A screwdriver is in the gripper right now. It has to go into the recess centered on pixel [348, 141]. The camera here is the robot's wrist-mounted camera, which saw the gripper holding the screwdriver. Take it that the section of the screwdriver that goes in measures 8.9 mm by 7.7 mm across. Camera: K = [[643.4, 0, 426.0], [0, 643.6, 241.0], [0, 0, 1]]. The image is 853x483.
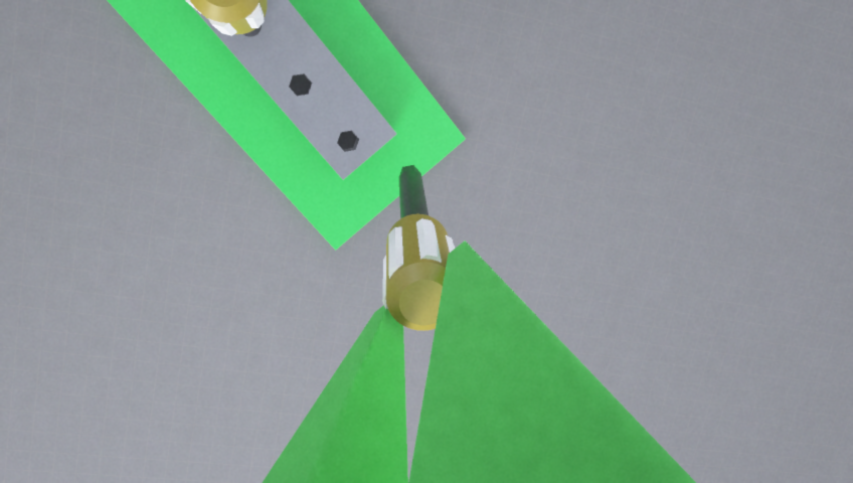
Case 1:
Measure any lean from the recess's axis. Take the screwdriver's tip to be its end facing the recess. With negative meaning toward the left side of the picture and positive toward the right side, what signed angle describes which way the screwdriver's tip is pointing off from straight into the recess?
+8.4°
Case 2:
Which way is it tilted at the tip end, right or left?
right
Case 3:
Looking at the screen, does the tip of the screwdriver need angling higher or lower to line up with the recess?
Lower
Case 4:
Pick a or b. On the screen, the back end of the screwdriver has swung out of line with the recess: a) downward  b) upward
a
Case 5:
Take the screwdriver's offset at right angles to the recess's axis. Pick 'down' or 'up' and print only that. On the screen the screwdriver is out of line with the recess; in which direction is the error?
down
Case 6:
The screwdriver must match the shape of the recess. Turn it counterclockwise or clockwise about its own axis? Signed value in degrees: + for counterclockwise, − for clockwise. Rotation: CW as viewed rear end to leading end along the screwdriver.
-1.9
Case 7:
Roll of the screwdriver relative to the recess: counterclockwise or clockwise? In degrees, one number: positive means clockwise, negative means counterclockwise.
-1.9
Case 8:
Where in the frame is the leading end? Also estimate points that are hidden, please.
(409, 174)
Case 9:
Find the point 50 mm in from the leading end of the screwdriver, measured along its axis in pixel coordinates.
(414, 215)
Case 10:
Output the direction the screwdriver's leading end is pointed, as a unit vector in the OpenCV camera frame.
[-0.05, -0.35, 0.93]
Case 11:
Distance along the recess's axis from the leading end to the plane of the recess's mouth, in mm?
Unclear when looking along the axis: about 11 to 38 mm. A side view would help.
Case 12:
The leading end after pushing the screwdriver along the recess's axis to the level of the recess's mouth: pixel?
(402, 169)
